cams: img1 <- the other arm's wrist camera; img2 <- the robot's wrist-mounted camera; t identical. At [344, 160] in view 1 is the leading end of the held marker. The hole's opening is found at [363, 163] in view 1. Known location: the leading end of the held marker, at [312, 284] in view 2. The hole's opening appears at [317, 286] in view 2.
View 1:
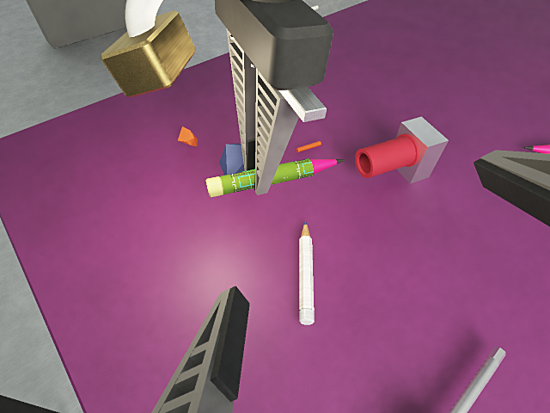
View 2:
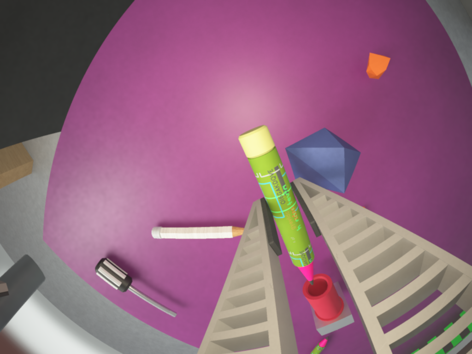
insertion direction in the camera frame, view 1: [0.92, -0.30, 0.26]
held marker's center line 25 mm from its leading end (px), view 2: [305, 263]
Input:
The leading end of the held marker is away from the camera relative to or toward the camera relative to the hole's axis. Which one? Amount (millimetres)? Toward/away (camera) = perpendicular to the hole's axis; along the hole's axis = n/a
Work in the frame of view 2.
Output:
12.8 mm toward
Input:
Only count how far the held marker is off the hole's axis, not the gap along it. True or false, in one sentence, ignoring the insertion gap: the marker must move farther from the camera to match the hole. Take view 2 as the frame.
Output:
True, it must move farther from the camera.
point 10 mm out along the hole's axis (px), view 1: [354, 166]
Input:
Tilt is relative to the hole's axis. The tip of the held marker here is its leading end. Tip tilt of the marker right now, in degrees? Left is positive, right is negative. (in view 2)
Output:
+6.8°
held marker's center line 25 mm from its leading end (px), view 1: [316, 165]
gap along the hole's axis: 23.3 mm
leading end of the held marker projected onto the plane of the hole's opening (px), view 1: [367, 153]
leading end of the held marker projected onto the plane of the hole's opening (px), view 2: [320, 297]
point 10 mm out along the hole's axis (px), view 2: [313, 280]
